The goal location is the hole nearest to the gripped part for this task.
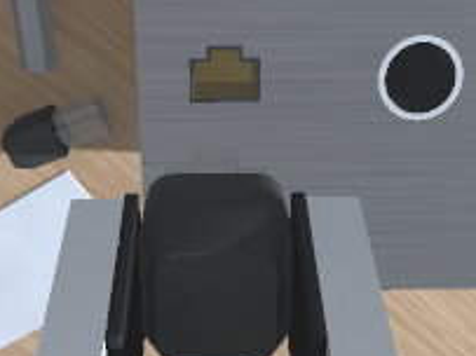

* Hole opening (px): (224, 80)
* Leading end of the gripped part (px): (215, 192)
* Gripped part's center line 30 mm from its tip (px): (215, 297)
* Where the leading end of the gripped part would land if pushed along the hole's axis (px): (211, 70)
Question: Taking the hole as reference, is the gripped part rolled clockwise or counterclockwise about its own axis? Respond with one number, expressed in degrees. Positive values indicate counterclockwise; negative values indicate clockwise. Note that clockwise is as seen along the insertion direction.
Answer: 0
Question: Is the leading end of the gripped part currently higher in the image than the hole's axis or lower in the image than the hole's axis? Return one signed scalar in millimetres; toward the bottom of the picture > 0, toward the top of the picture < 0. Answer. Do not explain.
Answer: -2
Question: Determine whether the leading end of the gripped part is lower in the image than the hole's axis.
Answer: No
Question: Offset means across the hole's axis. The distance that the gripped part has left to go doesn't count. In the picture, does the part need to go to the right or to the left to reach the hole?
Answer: It needs to go to the right.
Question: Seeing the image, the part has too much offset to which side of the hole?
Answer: The left
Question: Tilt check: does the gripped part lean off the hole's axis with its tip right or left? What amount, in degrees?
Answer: 0°
